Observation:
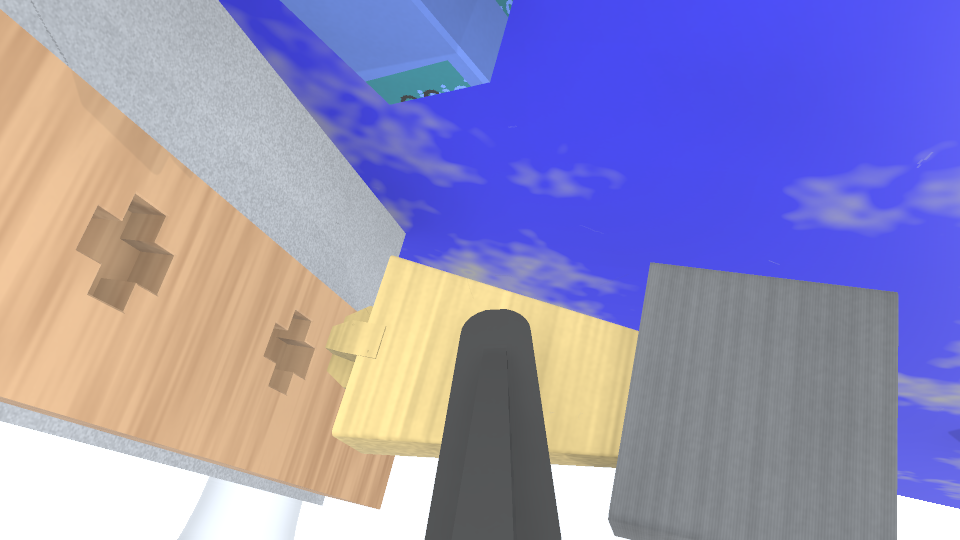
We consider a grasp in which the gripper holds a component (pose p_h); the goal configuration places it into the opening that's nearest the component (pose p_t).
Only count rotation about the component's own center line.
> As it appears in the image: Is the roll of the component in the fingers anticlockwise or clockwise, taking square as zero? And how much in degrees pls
24.5° anticlockwise

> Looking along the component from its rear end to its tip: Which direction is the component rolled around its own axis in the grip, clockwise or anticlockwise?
anticlockwise

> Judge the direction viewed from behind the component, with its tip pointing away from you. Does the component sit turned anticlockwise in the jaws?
yes
